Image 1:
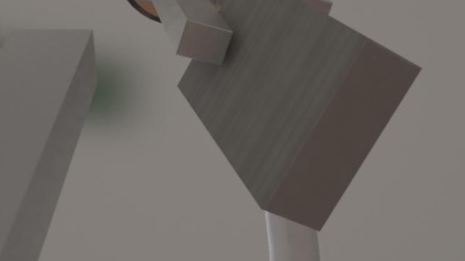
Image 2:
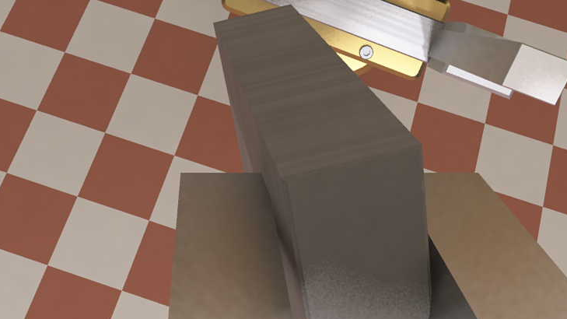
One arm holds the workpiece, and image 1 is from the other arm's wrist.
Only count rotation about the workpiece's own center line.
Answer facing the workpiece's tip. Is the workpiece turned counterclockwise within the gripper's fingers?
no

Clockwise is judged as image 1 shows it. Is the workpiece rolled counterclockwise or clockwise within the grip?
clockwise

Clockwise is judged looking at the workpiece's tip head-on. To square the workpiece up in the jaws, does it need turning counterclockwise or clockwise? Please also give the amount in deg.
counterclockwise, 12°

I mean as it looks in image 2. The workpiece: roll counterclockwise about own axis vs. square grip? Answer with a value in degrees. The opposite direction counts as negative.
+12
